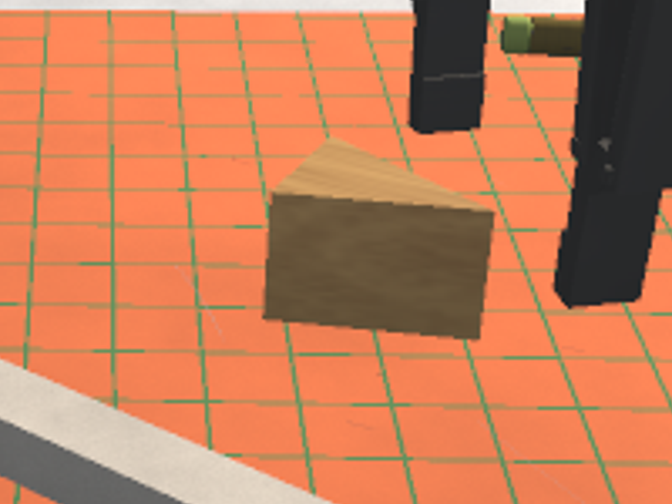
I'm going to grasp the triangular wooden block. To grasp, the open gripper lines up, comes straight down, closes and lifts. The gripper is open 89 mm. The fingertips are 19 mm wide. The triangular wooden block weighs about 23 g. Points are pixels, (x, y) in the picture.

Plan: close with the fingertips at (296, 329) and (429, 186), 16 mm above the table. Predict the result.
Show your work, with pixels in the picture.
Way in: clear.
The fingers overlap it by 22 mm from their tips.
Width at the pads: 30 mm
Once gripped, the pads press on it about 20° from head-on.
Weight: about 23 g
Center of mass: (358, 242), 2 mm horizontally from the middle of where it's gripped
The pads can hold that.
Answer: It's held firmly, and lifts cleanly.
